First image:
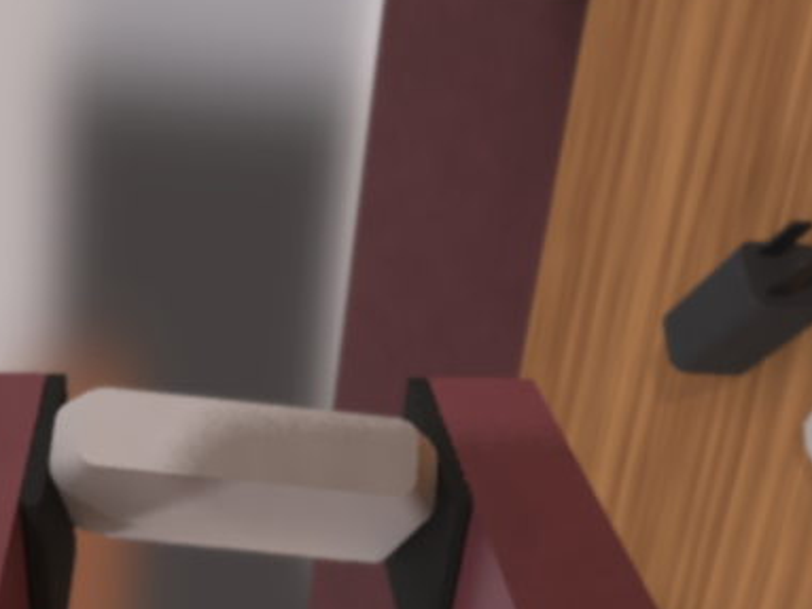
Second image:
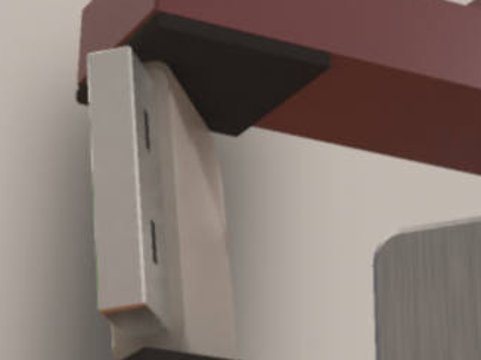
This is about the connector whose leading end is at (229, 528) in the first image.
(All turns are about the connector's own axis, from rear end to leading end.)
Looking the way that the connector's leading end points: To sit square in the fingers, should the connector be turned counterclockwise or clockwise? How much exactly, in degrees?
Counterclockwise, 6°
